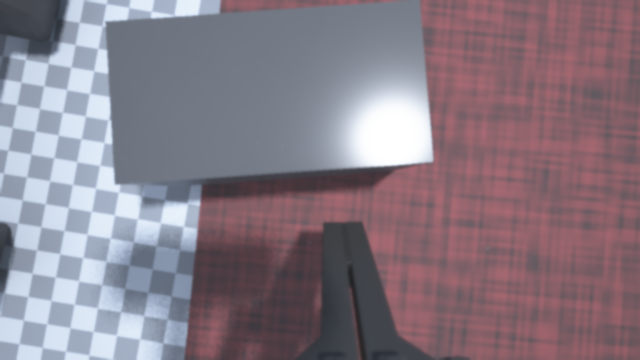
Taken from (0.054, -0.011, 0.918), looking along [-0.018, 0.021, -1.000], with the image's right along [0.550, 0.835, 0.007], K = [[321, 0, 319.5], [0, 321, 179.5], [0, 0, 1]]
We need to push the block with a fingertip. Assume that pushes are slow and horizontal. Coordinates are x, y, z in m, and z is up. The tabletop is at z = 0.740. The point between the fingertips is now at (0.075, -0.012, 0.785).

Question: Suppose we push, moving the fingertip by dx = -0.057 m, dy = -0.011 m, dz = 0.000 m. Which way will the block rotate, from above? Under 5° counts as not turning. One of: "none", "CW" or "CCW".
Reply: CW
